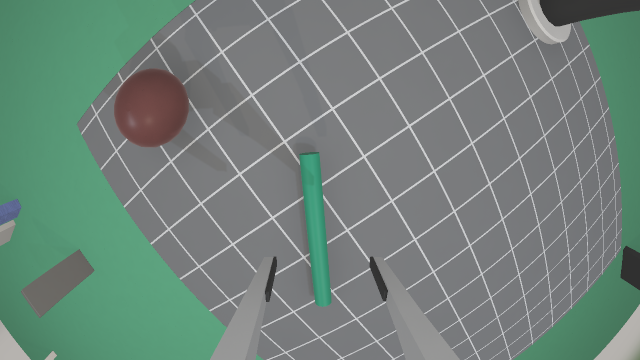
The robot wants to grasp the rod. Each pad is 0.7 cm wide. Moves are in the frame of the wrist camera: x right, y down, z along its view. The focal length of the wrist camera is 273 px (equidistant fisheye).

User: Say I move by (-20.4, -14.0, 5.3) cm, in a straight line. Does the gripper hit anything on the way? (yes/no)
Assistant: yes

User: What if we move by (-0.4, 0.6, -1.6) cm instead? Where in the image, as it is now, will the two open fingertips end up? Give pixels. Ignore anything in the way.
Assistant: (267, 277) and (367, 277)

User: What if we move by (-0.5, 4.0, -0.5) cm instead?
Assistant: (270, 317) and (360, 317)

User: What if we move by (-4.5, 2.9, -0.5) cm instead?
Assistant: (214, 299) and (302, 304)

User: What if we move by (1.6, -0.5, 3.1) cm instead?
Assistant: (303, 243) and (382, 243)
